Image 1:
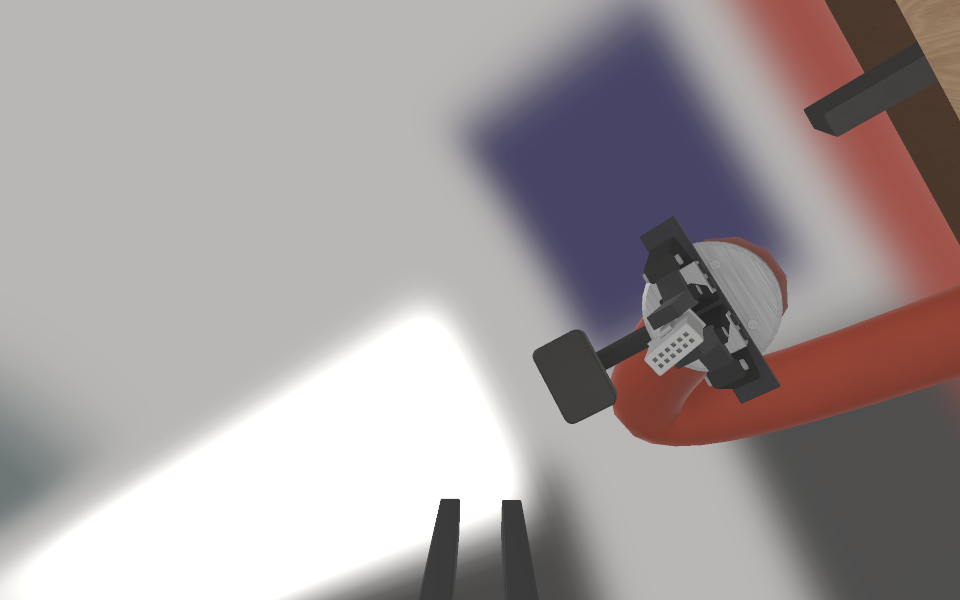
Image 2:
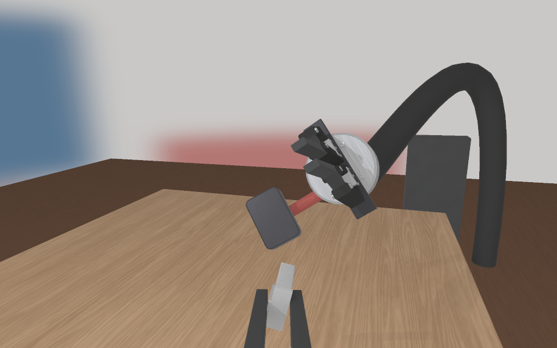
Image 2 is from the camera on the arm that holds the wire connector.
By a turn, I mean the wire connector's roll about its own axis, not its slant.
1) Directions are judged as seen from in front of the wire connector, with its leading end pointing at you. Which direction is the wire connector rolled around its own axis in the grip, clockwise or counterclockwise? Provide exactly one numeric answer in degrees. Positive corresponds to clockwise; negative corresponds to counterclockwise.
-12
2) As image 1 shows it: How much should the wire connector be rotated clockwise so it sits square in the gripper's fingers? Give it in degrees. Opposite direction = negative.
12
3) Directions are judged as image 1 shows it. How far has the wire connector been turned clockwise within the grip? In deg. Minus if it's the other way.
-12
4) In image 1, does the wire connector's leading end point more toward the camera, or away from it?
toward
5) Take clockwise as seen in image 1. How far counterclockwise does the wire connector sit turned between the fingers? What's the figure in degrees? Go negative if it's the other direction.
12
